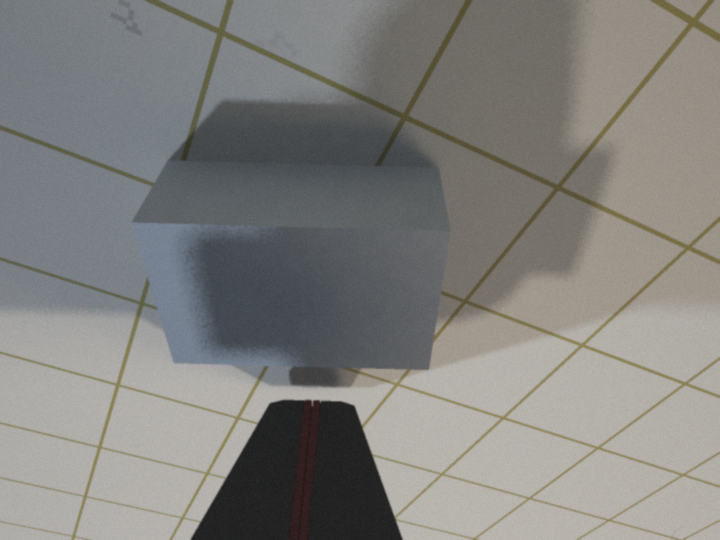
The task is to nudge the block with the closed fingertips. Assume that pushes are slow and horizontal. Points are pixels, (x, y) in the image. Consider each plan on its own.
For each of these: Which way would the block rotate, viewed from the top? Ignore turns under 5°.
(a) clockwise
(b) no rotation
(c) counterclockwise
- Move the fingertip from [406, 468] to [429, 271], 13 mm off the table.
c
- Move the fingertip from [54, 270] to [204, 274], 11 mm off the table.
b
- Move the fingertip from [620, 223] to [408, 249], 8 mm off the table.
b
